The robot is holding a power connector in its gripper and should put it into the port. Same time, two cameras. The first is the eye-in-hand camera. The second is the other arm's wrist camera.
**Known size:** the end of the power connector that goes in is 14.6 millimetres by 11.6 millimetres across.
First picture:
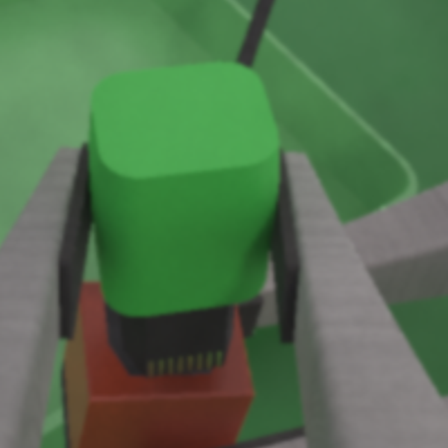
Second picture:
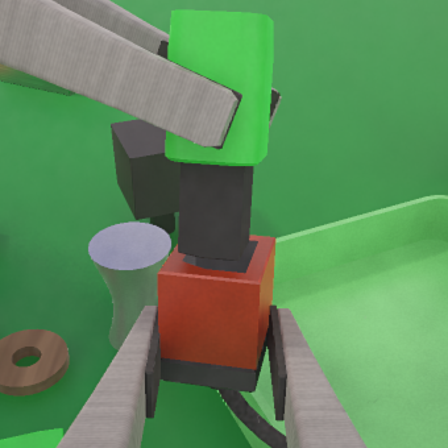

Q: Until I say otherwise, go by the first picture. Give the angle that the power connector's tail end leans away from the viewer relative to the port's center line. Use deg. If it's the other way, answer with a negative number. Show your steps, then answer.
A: Leading end at (177, 335)
30 mm back along its center line: (181, 186)
If it were straight, that would be at (222, 184)
The difference has a component of 11.7 px toward the viewer
At about 6.29 px/mm, that's 11.7 / 6.29 = 1.9 mm
Its tail end leans asin(1.9 / 30) = 4° that way, so its leading end points away from the viewer
So: -4
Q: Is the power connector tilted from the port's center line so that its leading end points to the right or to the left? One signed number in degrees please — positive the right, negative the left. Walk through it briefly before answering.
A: Leading end at (177, 335)
30 mm back along its center line: (181, 186)
If it were straight, that would be at (222, 184)
The difference has a component of 38.8 px to the left
At about 8.67 px/mm, that's 38.8 / 8.67 = 4.5 mm
Its tail end leans asin(4.5 / 30) = 9° that way, so its leading end points to the right
So: 9
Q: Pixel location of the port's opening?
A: (164, 335)
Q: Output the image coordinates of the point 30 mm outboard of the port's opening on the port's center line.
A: (207, 184)
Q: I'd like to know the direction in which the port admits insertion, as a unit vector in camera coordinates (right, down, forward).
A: [-0.21, 0.73, 0.65]
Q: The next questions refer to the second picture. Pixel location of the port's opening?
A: (220, 253)
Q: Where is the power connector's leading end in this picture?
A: (213, 249)
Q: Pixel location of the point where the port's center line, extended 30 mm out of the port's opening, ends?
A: (223, 94)
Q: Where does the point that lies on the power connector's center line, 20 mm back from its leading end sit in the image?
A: (218, 142)
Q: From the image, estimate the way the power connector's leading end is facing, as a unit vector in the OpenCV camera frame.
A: [-0.05, 0.96, 0.27]
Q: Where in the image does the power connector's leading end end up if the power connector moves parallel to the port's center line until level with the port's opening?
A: (213, 255)
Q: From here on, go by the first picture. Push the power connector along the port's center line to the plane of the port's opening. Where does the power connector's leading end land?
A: (175, 341)
